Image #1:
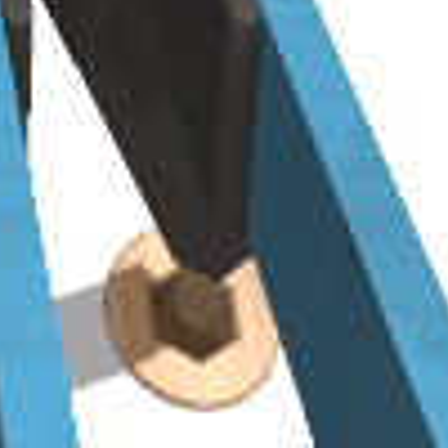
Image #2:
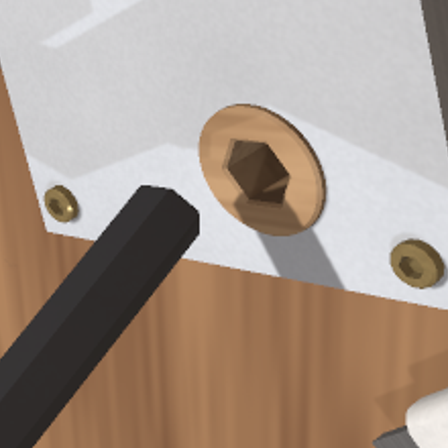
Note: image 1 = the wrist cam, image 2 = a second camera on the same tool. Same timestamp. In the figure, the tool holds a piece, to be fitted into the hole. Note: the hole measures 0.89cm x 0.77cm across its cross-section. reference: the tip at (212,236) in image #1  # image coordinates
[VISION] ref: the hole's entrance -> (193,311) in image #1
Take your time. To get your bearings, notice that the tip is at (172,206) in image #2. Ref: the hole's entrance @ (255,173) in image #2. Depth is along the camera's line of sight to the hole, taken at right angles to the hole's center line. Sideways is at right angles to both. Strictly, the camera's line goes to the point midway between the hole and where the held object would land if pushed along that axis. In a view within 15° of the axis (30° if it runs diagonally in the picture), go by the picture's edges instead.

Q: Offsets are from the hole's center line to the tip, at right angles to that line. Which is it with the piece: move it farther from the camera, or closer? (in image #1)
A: Move it closer to the camera, 2.7 mm.

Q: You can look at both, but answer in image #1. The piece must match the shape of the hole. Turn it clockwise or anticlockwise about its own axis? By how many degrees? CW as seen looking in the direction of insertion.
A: 0°

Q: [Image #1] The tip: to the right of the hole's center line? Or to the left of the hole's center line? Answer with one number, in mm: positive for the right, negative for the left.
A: -1.7

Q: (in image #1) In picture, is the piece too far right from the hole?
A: No

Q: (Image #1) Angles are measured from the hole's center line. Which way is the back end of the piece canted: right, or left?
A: It's canted left.

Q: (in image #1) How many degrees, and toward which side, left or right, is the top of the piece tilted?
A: 17 degrees, left

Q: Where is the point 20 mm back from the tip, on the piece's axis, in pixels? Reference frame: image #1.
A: (173,151)

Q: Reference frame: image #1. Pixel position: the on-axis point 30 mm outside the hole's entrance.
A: (262,188)

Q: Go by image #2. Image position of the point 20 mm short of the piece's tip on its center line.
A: (72,332)

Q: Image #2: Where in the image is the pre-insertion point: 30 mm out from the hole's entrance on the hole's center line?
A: (73,285)

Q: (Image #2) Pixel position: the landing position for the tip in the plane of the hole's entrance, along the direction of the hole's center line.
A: (233,169)

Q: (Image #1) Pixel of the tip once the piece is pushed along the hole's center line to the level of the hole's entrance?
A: (190,277)

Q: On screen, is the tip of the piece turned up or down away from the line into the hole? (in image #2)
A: up

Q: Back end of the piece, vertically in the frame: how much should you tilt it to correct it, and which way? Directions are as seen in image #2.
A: 18°, up

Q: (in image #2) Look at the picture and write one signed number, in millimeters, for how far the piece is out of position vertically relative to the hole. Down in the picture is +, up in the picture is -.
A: -1.7 mm

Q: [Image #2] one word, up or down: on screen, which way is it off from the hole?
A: up
